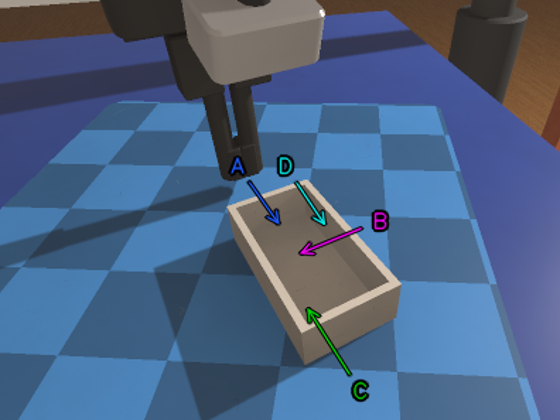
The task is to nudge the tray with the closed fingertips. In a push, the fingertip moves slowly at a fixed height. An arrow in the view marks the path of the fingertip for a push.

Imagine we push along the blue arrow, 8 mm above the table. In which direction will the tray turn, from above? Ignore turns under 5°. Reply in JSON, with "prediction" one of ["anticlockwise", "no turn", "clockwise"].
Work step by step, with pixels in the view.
The push goes from (249, 182) to (278, 223).
In the view, it goes mostly down.
The center of mass is at (306, 262).
The push's line passes through the center of mass.
Pushing down, through the center of mass, slides it with almost no turn.
Answer: {"prediction": "no turn"}
